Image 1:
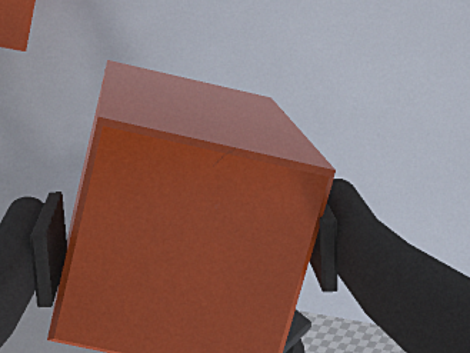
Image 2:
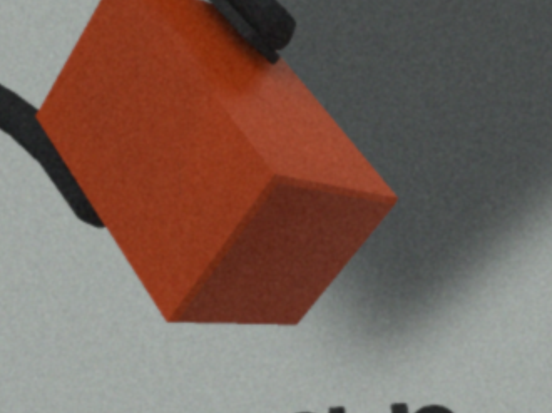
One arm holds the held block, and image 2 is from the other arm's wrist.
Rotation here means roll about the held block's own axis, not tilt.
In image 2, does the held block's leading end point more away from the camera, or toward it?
Toward

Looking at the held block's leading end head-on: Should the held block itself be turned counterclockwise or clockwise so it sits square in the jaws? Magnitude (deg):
Clockwise, 17 degrees

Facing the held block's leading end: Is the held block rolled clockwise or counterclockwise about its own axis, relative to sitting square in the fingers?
Counterclockwise

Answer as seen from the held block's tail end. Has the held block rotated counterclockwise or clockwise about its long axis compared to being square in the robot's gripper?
Clockwise

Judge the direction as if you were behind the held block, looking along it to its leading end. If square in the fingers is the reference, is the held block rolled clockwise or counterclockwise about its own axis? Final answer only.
Clockwise
